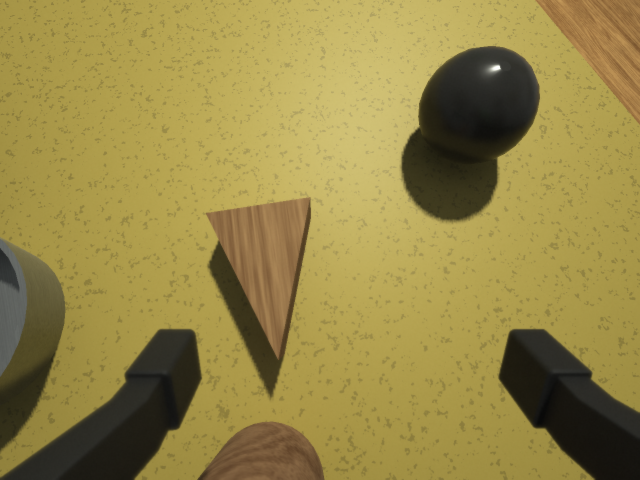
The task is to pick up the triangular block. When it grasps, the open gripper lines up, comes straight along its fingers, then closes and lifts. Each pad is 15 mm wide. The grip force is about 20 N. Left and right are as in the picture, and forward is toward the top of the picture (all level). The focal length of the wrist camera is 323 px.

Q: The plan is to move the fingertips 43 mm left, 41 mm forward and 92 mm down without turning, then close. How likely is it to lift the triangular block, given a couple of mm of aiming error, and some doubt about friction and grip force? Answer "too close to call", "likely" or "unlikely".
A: too close to call

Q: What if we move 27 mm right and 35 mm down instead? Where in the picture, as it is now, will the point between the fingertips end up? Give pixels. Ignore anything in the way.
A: (412, 348)

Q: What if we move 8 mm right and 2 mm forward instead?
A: (378, 346)

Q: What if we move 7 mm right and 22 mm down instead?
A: (366, 350)

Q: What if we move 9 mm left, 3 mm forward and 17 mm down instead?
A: (318, 342)

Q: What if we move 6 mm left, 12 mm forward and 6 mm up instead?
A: (330, 308)

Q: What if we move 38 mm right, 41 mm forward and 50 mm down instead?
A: (419, 253)

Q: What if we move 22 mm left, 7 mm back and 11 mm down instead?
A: (276, 378)

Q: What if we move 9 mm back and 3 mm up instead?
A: (353, 391)
